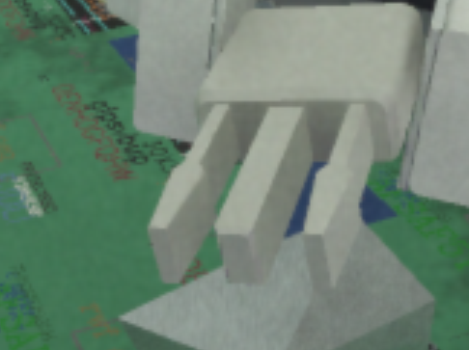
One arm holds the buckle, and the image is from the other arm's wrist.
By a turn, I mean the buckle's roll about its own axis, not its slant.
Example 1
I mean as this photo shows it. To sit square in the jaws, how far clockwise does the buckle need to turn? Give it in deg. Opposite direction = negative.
15.7
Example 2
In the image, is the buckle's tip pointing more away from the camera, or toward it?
toward
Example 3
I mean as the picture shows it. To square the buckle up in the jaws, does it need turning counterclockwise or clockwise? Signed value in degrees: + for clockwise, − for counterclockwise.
15.7
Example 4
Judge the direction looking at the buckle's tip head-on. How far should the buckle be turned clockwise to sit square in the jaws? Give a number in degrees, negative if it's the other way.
15.7
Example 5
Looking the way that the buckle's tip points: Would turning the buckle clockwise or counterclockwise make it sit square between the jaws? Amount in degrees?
counterclockwise, 15.7°
